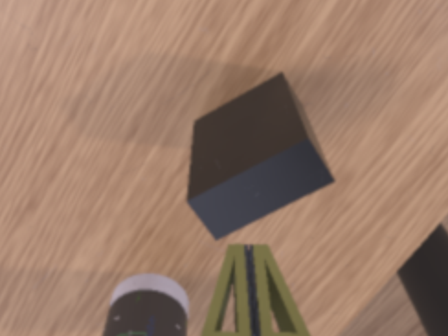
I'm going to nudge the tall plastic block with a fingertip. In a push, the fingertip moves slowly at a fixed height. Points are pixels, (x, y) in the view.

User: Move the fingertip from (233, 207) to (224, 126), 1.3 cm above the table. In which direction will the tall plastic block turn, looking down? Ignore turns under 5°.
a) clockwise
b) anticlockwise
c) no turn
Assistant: a
